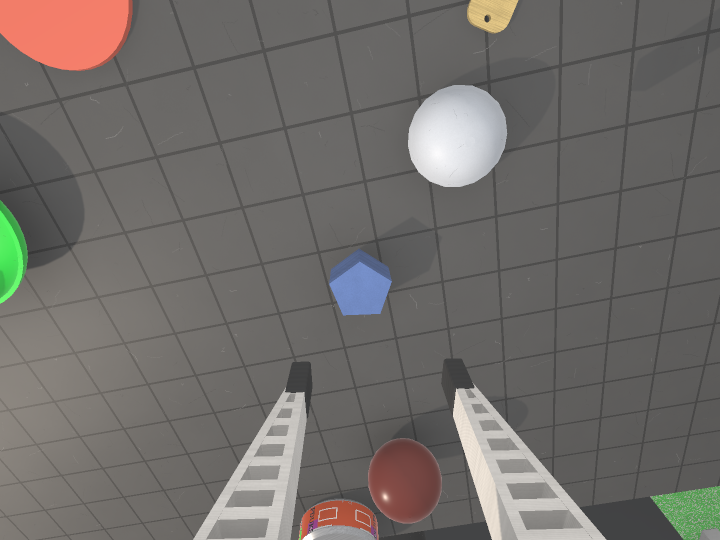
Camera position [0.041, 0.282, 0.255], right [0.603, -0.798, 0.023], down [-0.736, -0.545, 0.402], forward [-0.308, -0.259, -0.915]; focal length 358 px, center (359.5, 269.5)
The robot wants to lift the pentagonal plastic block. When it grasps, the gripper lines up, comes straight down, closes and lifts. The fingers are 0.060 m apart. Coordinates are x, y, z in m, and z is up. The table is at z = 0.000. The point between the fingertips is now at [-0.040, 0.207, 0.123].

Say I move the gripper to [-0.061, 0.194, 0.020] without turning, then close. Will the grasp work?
Yes.

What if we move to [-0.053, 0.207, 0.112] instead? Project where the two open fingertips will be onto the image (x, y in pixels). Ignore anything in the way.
[299, 376] and [419, 373]

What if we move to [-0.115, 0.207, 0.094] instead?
[246, 422] and [346, 420]

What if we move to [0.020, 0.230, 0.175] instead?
[347, 318] and [578, 314]

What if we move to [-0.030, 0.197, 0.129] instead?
[340, 379] and [474, 376]
